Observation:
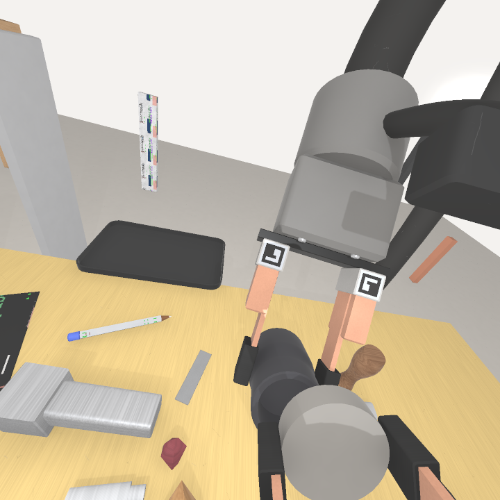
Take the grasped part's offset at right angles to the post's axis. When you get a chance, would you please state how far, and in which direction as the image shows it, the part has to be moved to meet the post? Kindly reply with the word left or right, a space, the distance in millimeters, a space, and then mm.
left 15.1 mm
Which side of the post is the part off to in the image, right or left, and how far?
Right, 15.1 mm
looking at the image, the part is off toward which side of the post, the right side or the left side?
the right side
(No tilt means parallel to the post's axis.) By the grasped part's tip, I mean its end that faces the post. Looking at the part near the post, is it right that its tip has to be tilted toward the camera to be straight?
No
